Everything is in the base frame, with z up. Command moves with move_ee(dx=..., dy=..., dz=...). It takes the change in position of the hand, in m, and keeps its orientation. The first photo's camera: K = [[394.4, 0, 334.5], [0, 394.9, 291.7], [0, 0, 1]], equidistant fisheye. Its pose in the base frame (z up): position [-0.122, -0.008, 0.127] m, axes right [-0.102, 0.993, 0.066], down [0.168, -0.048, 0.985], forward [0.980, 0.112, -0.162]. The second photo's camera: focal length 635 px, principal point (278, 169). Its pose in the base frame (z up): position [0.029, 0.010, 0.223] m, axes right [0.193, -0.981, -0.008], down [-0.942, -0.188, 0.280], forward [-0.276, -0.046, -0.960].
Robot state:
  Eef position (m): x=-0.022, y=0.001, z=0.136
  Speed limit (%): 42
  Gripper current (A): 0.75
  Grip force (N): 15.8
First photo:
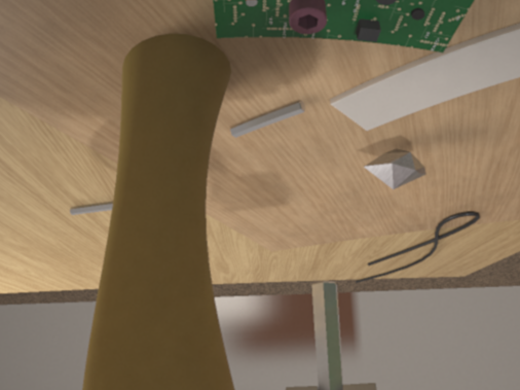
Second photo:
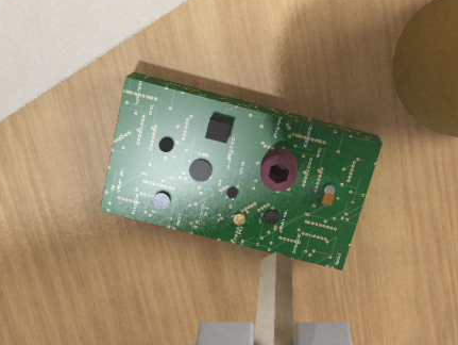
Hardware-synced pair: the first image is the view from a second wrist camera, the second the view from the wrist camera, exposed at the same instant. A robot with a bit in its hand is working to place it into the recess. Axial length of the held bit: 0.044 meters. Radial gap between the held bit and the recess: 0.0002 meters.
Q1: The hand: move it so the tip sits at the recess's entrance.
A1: move_ee(dx=-0.007, dy=-0.001, dz=-0.087)
